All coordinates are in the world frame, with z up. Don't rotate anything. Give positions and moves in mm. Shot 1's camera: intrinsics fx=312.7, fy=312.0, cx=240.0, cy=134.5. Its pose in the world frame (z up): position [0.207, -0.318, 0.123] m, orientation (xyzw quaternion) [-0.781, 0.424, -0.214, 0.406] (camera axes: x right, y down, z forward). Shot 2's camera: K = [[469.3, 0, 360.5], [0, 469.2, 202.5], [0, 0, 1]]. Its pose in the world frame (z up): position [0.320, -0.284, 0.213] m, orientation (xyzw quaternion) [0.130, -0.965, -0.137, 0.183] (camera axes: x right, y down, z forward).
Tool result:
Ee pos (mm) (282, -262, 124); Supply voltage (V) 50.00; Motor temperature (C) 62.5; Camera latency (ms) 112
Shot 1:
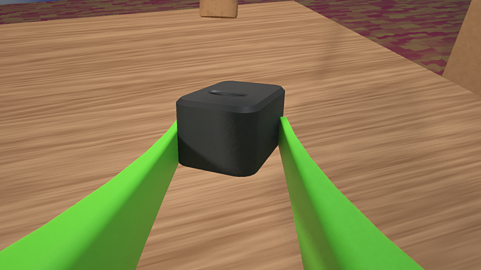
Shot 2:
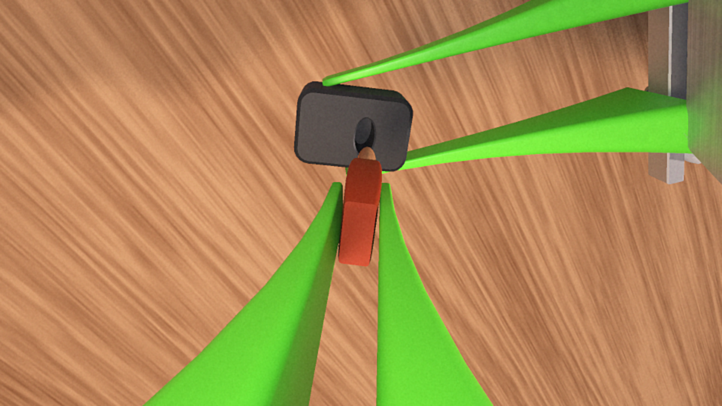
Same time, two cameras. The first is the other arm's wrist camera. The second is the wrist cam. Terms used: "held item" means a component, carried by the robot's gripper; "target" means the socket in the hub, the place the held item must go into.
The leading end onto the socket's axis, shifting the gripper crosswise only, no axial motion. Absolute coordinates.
(282, -265, 124)
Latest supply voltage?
50.00 V
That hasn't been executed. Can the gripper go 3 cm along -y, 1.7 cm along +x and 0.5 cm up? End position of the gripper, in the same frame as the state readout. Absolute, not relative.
(299, -292, 129)
